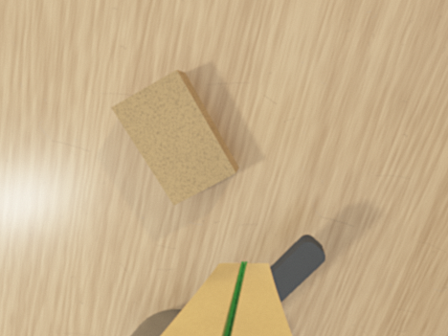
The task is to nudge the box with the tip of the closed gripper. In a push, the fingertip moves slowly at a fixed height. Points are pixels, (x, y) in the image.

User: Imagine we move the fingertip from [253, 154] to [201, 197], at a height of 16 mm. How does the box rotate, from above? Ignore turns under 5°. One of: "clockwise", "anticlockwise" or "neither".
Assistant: clockwise
